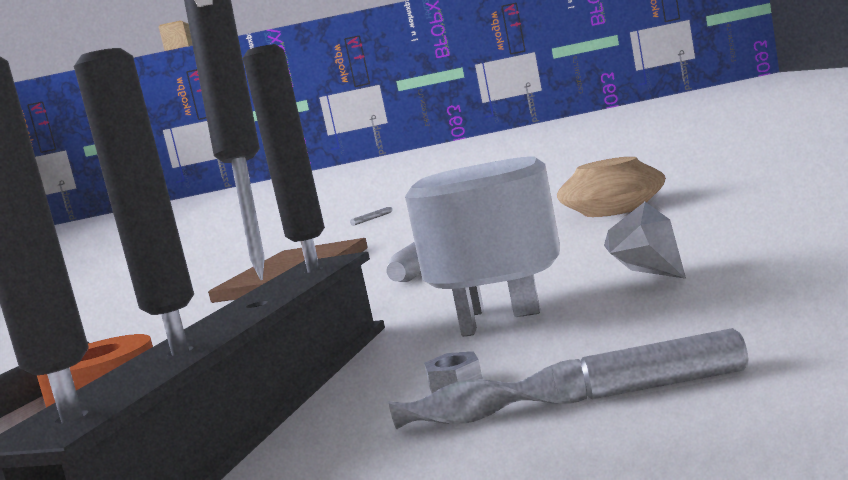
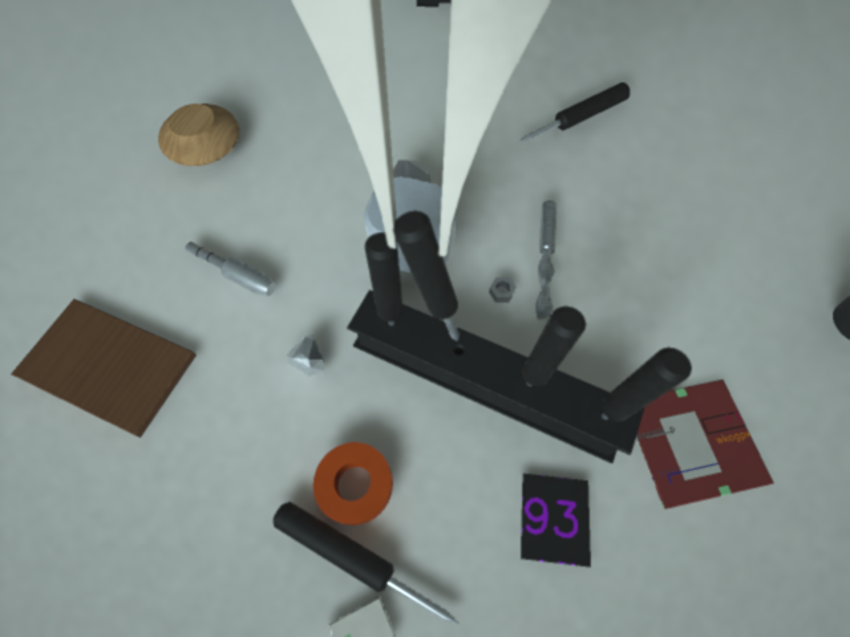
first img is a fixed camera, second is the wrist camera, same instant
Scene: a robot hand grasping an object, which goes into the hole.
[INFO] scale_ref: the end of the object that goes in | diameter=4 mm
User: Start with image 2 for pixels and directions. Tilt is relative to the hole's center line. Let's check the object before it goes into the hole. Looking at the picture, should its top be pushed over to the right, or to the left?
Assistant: Right

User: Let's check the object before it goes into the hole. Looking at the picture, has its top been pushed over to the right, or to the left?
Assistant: Left

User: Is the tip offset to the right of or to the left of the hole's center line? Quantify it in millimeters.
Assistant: left, 2 mm

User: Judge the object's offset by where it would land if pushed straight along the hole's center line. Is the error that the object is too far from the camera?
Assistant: Yes

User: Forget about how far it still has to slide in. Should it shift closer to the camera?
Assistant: Yes

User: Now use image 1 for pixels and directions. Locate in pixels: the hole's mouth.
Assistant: [256, 304]

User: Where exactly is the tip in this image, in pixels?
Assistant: [261, 280]

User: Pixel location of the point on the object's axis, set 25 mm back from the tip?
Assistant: [244, 189]

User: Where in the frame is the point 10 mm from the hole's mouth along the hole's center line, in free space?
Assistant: [248, 268]

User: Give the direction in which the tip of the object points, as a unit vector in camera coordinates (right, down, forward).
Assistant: [0.20, 0.98, -0.06]

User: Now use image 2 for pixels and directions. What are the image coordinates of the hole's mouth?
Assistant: [459, 350]

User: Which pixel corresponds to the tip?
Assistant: [457, 340]

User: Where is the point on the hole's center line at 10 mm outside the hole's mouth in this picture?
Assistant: [460, 342]

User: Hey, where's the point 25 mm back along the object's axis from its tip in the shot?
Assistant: [447, 317]

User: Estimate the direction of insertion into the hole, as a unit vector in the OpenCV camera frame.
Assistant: [0.00, 0.43, 0.90]

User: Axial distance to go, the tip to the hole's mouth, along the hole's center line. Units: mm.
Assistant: 6 mm

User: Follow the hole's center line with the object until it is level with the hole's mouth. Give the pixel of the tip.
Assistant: [456, 345]

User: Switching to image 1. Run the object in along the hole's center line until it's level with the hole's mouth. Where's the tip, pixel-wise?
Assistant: [266, 301]

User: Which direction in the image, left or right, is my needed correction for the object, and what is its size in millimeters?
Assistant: Left, 3 mm

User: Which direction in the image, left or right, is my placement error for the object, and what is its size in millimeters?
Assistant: Right, 3 mm
